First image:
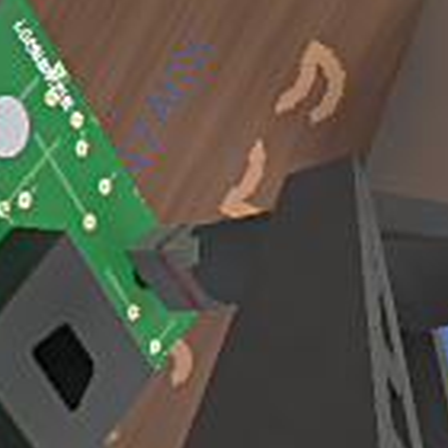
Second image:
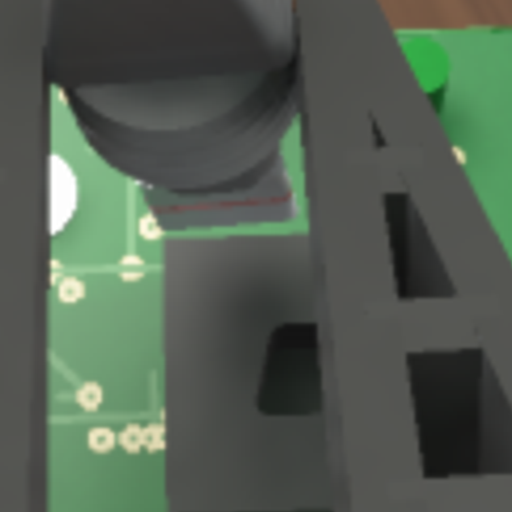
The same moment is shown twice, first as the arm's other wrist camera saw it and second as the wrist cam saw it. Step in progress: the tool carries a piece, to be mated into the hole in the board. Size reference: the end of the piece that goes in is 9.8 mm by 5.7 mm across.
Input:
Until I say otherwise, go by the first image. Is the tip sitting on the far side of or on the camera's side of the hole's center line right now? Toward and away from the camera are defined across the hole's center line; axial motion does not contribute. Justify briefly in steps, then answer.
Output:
The first image: tip at x=158, y=264, hole at x=66, y=364
The second image: tip at x=226, y=186, hole at x=328, y=367
Let g be the gap along the axis, d the offset away from the first image's camera, and s the offset downward in the first image
s ≈ -12.1 mm
In the first image it looks 7.9 mm out along the axis: 0.72 g + 0.69 d + 0.03 s = 7.9
In the second image it looks -8.6 mm across the axis (right is positive): 0.65 d + 0.76 s = -8.6
Solving: g = 10.6 mm, d = 0.9 mm
So: Far side
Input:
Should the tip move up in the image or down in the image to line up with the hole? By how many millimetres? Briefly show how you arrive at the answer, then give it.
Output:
Tip at x=158, y=264, hole at x=66, y=364
Gap along the axis ≈ 10.6 mm
Pushed straight in, it lands at x=87, y=257
Its miss has a component of 108.6 px up in the image
Scale that way ≈ 9.0 px/mm
Offset = 108.6 / 9.0 = 12.1 mm
So: Down, 12.1 mm
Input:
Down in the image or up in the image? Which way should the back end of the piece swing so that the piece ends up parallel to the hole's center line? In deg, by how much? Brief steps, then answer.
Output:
Tip at x=158, y=264
30 mm back along its center line: x=375, y=262
If it were straight, that would be at x=386, y=288
The difference has a component of 23.9 px up in the image
At about 10.23 px/mm, that's 23.9 / 10.23 = 2.3 mm
Its back end leans asin(2.3 / 30) = 4° that way, so its tip points down in the image
So: Down, 4°
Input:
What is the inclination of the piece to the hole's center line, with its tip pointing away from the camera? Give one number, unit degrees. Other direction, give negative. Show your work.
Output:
Tip at x=158, y=264
30 mm back along its center line: x=375, y=262
If it were straight, that would be at x=386, y=288
The difference has a component of 12.9 px towards the camera
At about 5.83 px/mm, that's 12.9 / 5.83 = 2.2 mm
Its back end leans asin(2.2 / 30) = 4° that way, so its tip points away from the camera
So: 4
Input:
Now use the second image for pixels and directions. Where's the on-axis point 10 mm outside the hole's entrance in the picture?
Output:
x=332, y=332
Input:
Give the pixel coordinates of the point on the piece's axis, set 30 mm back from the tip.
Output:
x=172, y=36
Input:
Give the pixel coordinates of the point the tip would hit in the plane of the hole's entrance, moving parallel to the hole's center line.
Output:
x=226, y=229
